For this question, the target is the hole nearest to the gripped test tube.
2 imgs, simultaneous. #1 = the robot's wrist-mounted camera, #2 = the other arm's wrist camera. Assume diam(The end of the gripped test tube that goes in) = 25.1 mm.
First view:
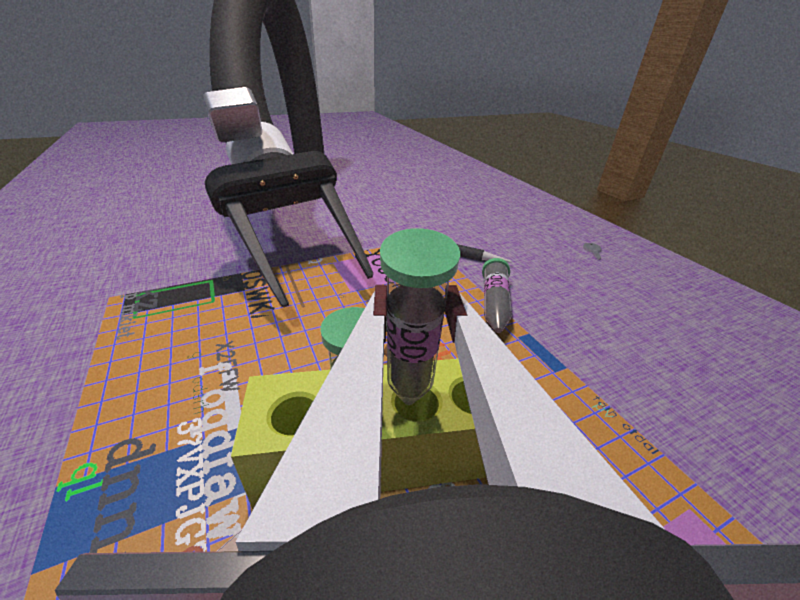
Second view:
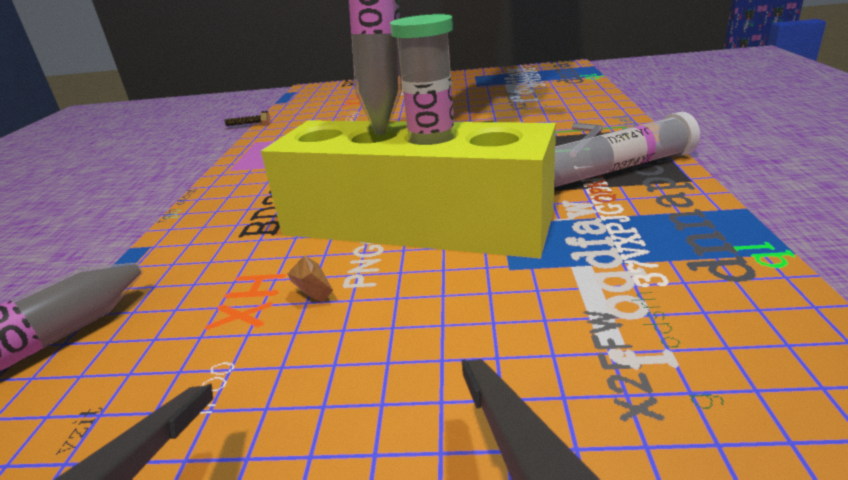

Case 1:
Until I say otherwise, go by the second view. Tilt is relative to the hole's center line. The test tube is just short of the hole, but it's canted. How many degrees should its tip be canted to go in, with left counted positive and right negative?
-5°

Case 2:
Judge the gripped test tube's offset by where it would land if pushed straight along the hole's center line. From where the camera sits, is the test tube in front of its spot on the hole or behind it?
in front

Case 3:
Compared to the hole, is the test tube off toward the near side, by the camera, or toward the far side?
Toward the near side, 2 mm.

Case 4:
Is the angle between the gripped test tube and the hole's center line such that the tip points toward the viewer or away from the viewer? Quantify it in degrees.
6° toward

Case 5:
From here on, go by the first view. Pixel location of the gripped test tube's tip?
(408, 399)

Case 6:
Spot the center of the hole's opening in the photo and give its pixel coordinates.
(416, 400)

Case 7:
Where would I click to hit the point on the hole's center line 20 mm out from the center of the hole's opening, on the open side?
(419, 376)

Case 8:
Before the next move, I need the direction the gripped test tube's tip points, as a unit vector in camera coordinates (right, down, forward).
[-0.02, 0.72, 0.69]

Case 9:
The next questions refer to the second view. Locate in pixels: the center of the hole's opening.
(373, 134)

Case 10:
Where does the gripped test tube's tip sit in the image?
(380, 133)

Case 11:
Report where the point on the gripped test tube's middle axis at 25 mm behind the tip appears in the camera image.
(378, 87)

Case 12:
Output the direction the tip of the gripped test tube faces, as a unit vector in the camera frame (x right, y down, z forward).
[0.02, 0.92, 0.39]

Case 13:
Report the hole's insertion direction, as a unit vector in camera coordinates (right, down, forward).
[0.09, 0.86, 0.50]

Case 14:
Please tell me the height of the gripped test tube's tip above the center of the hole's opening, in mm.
1

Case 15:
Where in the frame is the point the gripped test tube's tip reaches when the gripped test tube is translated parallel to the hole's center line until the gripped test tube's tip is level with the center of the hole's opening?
(381, 134)

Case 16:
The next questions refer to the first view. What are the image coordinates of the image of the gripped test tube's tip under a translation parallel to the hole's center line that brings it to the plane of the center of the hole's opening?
(408, 400)
